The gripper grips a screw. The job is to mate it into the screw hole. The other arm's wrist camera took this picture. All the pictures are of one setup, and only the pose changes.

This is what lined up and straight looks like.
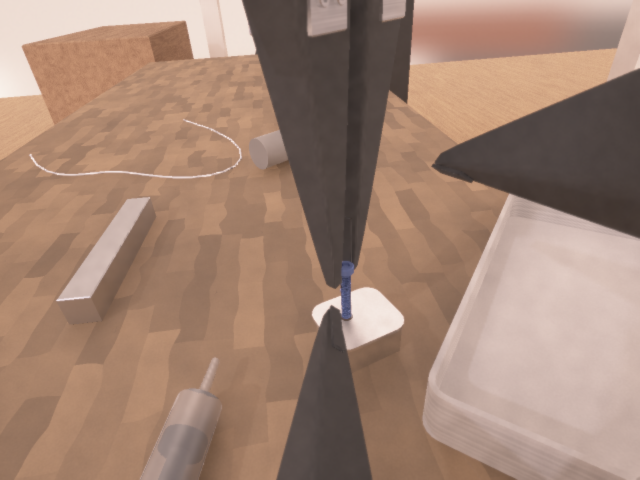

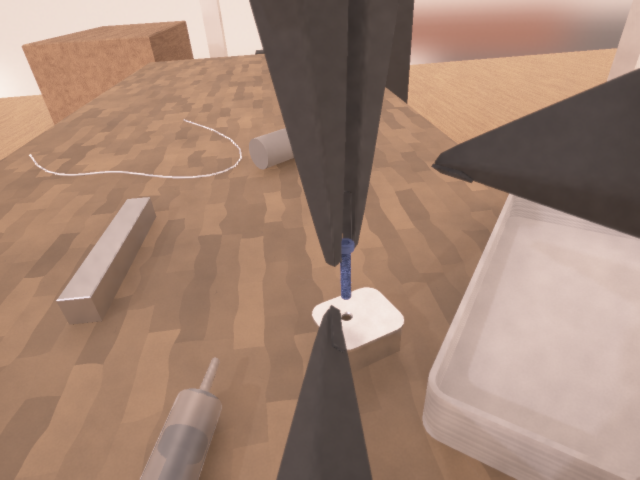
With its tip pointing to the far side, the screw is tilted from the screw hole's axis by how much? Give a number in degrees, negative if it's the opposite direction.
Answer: 0

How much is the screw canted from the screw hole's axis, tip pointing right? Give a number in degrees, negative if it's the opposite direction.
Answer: 0
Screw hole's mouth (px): [346, 316]
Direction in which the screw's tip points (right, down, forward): [0.05, 0.84, 0.54]

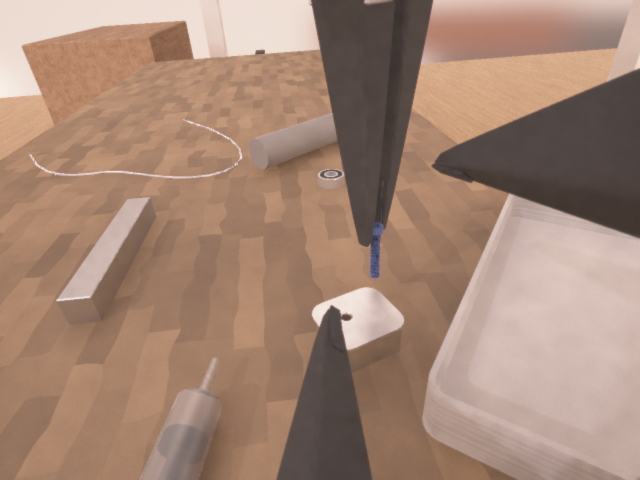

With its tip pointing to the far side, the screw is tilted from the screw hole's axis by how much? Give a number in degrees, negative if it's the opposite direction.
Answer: -1

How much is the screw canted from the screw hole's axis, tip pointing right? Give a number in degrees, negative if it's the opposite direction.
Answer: 0
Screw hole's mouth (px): [346, 316]
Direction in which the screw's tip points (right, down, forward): [0.06, 0.84, 0.53]

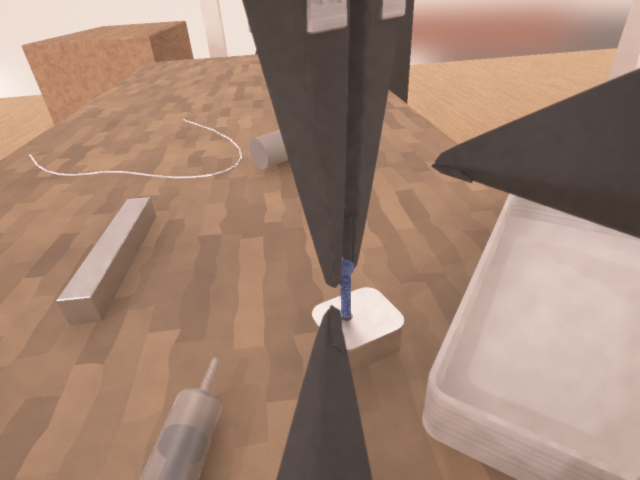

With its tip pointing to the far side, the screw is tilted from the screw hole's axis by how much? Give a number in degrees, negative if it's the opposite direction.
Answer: 0

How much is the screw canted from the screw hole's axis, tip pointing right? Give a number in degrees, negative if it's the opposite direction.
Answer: 0
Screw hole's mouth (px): [346, 316]
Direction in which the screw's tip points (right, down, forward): [0.06, 0.83, 0.55]

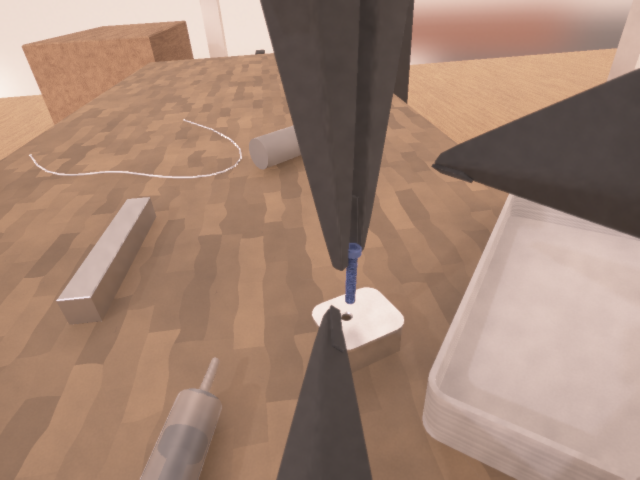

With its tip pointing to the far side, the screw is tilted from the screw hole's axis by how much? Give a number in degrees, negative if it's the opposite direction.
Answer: -1

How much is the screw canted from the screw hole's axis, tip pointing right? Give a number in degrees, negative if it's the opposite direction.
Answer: -3
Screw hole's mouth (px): [346, 316]
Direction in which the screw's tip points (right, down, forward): [0.00, 0.84, 0.54]

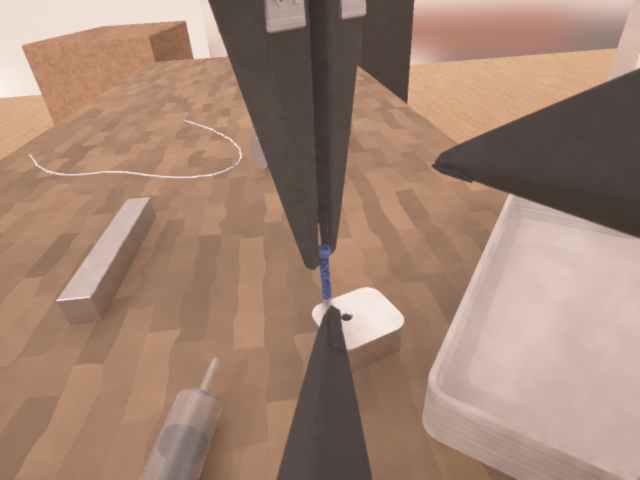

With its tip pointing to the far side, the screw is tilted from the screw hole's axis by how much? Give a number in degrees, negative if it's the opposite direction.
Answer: -1

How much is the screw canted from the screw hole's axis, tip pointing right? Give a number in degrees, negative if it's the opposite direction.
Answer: +1
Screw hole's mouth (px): [346, 316]
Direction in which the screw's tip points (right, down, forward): [0.08, 0.84, 0.54]

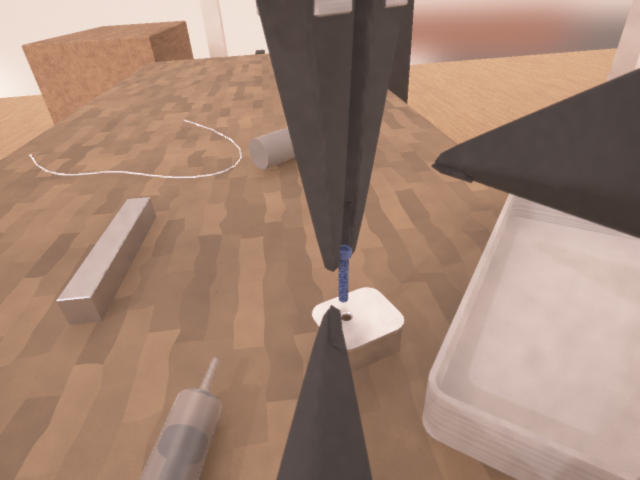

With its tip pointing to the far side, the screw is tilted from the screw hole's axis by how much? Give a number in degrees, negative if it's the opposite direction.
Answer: 0

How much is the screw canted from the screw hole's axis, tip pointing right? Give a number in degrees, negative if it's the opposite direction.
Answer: -1
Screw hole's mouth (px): [346, 316]
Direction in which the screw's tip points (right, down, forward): [0.03, 0.84, 0.55]

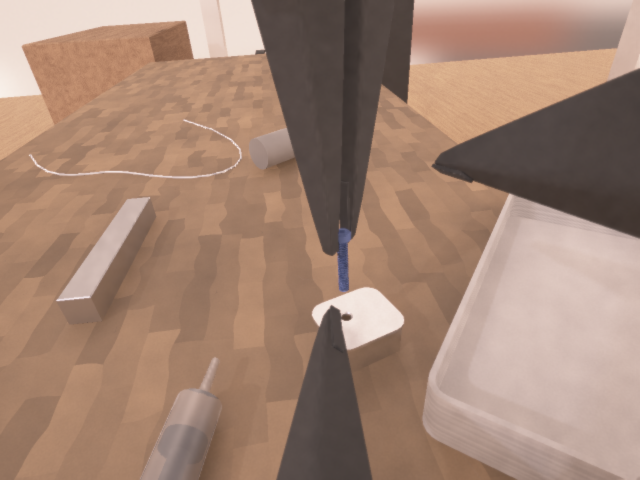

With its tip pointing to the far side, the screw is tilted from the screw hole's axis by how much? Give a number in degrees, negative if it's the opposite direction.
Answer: -4

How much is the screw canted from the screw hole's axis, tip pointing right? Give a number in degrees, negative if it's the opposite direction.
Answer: 0
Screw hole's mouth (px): [346, 316]
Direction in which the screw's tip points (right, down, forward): [0.06, 0.87, 0.48]
